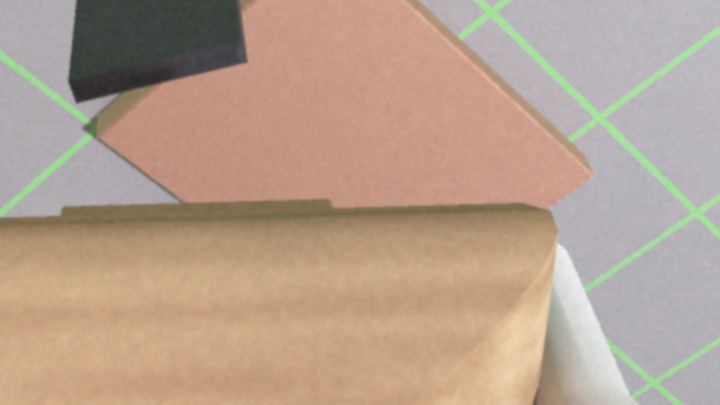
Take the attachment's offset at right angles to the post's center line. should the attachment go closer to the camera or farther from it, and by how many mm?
farther from the camera, 1.8 mm
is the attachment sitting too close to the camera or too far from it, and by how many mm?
too close to the camera, 1.8 mm
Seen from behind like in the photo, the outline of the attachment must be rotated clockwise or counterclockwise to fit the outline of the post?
counterclockwise
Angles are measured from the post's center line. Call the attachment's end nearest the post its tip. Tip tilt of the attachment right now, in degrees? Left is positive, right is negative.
-2°
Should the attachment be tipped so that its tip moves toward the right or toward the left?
Its tip should move toward the left.
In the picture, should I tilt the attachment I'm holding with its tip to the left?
Yes
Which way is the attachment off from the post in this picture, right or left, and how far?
Right, 3.5 mm
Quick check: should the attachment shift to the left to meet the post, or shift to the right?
It should shift to the left.
